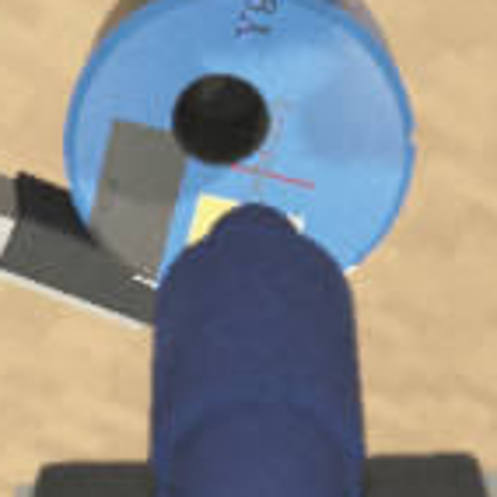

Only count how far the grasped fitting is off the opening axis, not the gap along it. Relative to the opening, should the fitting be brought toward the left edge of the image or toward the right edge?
It should be brought toward the left edge.

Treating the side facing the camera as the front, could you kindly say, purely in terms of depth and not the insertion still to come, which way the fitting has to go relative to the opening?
Toward the front

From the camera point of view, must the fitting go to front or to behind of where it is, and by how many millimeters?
To front, 8.4 mm

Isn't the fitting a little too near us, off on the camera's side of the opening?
No
